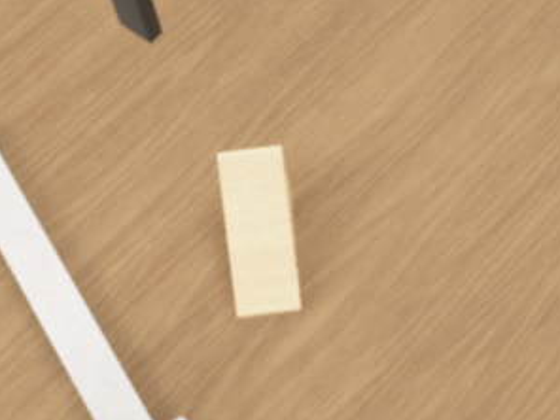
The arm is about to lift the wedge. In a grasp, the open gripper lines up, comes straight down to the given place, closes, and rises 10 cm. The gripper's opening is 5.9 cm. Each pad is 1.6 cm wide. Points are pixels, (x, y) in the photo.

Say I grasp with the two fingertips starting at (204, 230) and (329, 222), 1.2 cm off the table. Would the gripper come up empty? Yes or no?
No
